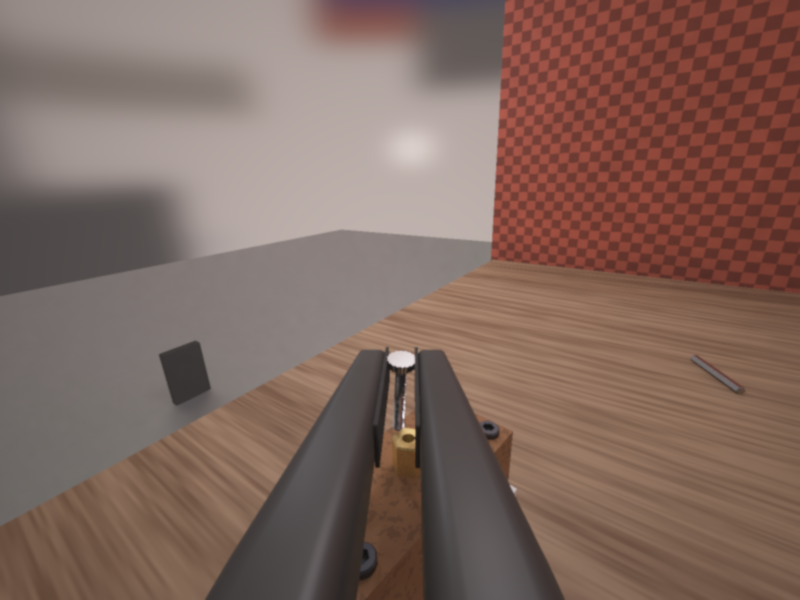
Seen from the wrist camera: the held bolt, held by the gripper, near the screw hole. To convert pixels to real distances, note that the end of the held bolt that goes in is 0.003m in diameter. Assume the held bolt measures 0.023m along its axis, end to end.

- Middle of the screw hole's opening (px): (408, 438)
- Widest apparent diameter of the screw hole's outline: 13 px
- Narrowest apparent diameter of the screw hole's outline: 9 px
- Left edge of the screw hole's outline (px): (401, 438)
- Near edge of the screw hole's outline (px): (408, 442)
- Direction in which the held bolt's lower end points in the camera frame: [-0.04, 0.91, 0.42]
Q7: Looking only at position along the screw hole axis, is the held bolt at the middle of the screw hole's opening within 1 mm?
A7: Yes
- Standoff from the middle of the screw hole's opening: 0 mm
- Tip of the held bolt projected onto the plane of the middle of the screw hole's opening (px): (397, 428)
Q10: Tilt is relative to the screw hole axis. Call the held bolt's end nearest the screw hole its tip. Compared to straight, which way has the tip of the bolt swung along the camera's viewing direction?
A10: Away from the camera
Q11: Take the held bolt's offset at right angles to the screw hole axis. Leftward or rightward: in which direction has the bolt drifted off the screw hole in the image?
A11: Leftward
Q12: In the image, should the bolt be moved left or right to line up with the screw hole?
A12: Right
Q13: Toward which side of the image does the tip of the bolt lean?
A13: Left
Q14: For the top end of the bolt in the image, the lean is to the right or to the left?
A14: right
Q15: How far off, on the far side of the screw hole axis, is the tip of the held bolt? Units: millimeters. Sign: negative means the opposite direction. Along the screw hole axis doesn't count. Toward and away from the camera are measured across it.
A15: 4
